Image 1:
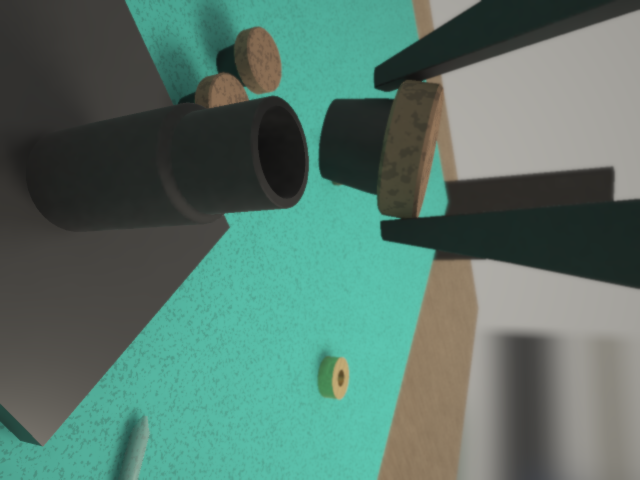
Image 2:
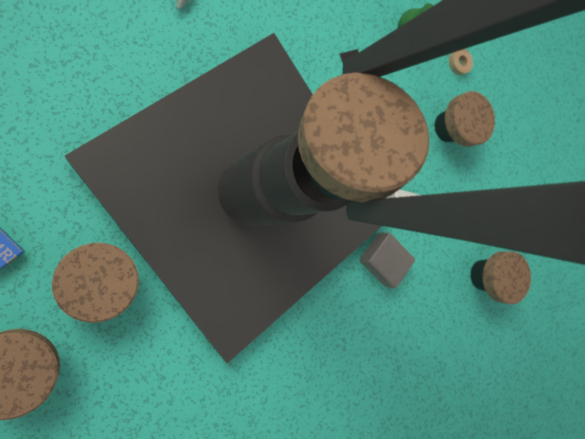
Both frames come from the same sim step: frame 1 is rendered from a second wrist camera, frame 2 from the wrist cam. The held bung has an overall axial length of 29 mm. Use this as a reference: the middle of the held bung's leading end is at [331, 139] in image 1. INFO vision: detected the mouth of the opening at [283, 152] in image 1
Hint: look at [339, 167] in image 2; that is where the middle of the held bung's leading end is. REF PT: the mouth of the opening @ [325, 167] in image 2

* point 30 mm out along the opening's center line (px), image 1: [378, 139]
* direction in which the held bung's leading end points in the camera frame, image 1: [-0.95, -0.20, 0.25]
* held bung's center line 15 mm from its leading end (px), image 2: [353, 149]
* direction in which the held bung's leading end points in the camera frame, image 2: [-0.18, 0.28, 0.94]
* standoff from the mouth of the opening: 0.0147 m
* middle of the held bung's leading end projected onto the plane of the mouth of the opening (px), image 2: [320, 173]
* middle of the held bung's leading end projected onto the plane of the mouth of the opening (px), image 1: [287, 145]

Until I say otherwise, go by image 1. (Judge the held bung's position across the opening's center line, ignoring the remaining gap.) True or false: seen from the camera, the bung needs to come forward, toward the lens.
True

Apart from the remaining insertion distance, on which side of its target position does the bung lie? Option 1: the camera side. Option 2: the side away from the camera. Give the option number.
2

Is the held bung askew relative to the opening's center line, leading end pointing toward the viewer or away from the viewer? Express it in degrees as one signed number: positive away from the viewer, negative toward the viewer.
-8

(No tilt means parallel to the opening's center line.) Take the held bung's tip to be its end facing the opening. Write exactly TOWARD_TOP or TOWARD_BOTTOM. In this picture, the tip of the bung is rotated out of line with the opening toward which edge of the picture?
TOWARD_TOP

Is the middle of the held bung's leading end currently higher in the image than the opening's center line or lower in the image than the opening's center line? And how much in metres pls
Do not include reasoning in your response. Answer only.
higher, 0.0019 m

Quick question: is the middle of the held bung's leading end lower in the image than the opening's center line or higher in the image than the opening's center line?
higher
